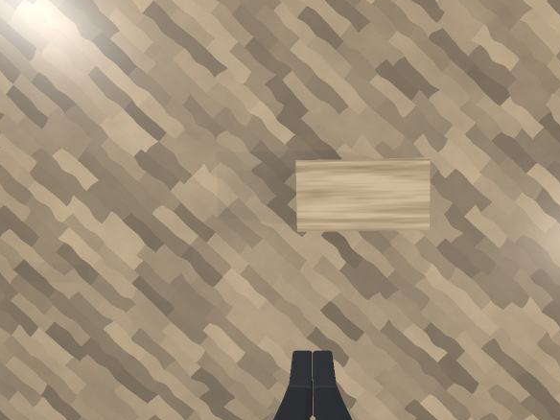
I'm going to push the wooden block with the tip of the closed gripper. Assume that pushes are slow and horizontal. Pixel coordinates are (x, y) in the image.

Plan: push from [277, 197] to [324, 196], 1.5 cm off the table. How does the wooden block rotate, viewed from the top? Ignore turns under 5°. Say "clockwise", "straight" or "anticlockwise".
straight
